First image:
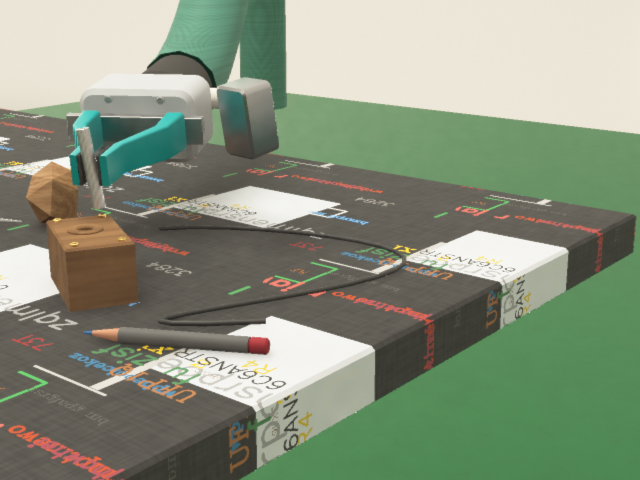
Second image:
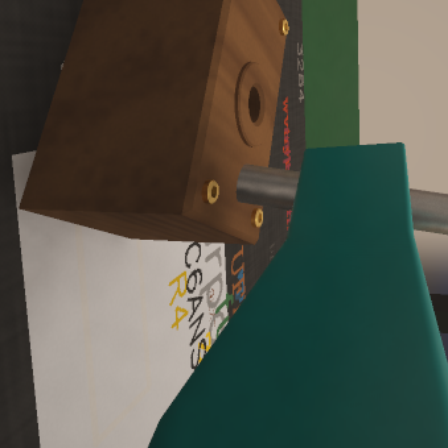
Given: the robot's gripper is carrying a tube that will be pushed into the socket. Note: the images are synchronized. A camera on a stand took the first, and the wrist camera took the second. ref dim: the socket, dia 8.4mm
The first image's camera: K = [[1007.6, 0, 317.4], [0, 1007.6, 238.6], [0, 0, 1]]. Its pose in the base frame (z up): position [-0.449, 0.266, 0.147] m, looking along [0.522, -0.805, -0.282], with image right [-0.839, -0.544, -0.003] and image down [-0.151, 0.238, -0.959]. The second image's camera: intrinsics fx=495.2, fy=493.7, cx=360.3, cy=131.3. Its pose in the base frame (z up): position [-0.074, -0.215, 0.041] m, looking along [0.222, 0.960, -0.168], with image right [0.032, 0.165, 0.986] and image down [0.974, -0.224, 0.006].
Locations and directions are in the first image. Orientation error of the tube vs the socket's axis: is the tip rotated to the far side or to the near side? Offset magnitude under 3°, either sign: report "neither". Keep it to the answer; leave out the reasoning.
Near side
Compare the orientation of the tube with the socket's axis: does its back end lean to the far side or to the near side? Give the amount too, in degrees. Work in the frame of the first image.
4.1° to the far side
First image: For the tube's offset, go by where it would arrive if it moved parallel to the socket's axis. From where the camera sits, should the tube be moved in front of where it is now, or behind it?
in front
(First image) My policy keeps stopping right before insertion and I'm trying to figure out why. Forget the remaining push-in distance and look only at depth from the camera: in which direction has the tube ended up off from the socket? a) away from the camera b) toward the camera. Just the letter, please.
a
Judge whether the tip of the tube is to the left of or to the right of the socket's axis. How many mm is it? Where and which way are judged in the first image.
8.5 mm right
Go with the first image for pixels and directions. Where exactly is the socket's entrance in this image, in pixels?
(85, 228)
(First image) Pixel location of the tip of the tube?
(99, 207)
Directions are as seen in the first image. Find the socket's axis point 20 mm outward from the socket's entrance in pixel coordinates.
(82, 192)
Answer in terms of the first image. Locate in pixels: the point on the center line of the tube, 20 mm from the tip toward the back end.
(92, 173)
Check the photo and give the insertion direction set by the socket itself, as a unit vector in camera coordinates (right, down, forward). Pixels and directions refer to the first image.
[0.00, 0.96, 0.28]
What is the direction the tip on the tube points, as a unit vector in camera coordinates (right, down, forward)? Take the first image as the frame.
[0.16, 0.96, 0.24]
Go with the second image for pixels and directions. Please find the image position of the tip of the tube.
(243, 183)
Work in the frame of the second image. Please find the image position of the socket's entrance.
(257, 104)
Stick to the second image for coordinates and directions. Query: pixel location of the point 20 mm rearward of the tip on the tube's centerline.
(347, 199)
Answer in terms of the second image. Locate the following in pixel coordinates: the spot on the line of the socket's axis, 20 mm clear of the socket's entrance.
(342, 104)
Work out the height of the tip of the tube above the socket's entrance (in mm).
5.0
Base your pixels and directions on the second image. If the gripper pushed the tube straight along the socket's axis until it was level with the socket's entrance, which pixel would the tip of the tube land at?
(218, 182)
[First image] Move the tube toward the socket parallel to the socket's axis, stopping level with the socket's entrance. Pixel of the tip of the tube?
(100, 216)
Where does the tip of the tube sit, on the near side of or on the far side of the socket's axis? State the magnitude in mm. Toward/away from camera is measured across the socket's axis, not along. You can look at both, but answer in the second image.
19.1 mm to the near side
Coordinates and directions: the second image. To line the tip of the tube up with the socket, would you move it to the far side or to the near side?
Far side
